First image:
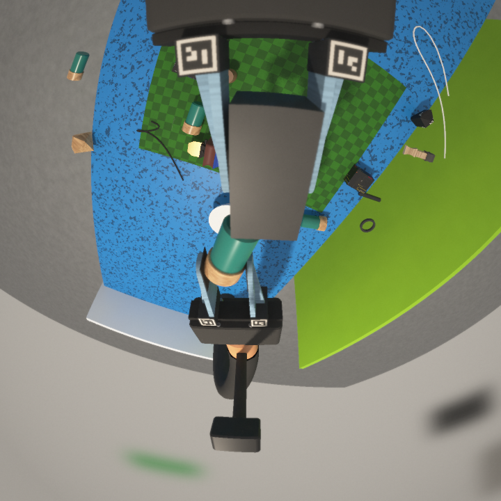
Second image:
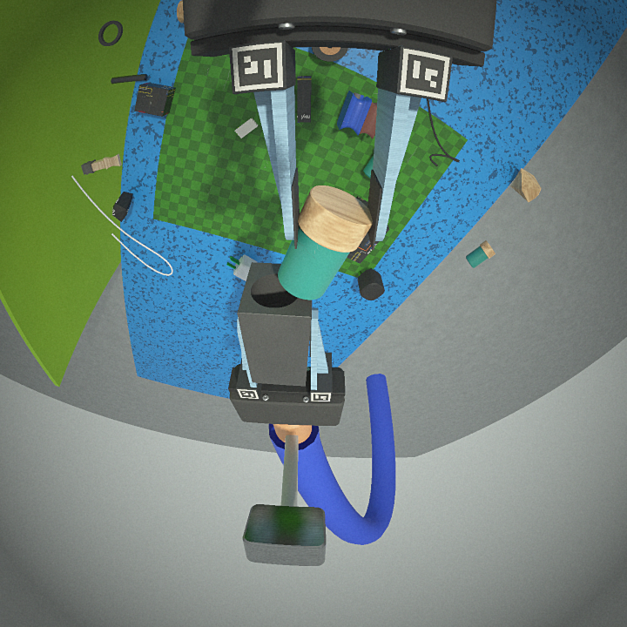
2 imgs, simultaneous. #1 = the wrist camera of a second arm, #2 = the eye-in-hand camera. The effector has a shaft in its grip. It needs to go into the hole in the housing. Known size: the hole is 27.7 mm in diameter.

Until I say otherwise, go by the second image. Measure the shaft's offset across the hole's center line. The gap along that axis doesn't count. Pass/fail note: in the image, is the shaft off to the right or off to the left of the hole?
Off to the right
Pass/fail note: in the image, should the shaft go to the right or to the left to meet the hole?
To the left
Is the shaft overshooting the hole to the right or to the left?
right
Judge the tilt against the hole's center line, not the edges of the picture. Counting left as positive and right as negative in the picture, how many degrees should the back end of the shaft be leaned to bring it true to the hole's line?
19°
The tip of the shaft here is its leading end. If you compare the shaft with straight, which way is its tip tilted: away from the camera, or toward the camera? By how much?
Away from the camera, 2 degrees
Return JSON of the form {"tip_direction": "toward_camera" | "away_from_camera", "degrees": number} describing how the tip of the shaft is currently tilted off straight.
{"tip_direction": "away_from_camera", "degrees": 2}
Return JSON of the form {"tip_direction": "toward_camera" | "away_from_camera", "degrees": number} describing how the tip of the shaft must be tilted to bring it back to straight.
{"tip_direction": "toward_camera", "degrees": 2}
